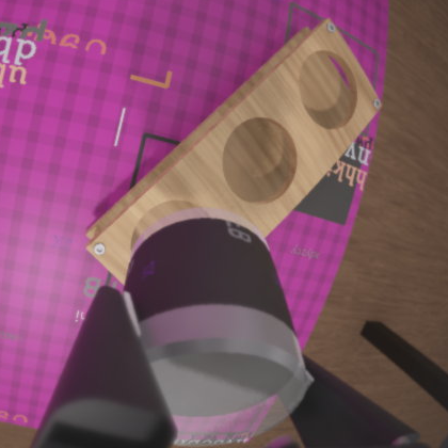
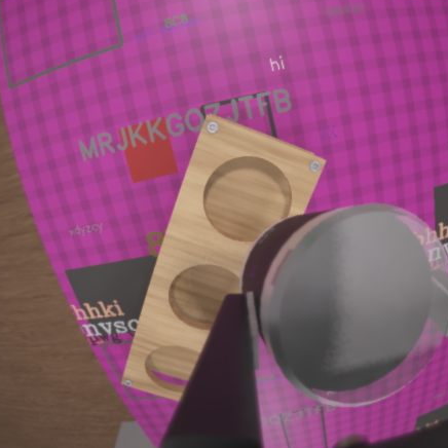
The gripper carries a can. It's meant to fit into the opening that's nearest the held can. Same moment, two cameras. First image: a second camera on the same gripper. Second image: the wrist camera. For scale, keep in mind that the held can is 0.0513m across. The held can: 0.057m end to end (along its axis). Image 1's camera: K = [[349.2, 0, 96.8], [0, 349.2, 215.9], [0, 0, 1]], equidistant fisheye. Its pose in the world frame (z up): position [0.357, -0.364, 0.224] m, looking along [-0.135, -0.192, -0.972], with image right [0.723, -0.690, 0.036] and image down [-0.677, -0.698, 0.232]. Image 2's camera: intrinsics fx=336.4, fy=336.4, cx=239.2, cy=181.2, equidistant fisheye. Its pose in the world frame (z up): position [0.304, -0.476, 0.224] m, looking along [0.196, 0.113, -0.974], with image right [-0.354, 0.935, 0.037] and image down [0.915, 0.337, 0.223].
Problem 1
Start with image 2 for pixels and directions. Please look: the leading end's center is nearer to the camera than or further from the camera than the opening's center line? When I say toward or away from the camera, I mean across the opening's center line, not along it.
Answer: further
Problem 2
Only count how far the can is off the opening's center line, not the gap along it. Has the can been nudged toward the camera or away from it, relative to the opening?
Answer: Away from it
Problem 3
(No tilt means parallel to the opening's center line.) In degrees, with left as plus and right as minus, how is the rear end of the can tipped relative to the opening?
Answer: -11°
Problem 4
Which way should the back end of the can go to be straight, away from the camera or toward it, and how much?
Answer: Away from the camera, 18 degrees.
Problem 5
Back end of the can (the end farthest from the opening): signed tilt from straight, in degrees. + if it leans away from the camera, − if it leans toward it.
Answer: -18°
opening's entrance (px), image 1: (175, 244)
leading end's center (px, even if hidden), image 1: (200, 267)
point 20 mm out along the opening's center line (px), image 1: (184, 256)
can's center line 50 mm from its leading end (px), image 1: (204, 387)
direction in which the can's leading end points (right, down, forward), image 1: [0.19, -0.50, 0.85]
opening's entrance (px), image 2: (247, 200)
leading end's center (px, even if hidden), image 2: (304, 280)
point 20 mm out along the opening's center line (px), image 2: (249, 210)
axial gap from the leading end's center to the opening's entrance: 77.7 mm
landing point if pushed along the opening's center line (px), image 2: (276, 216)
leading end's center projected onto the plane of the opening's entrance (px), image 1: (157, 217)
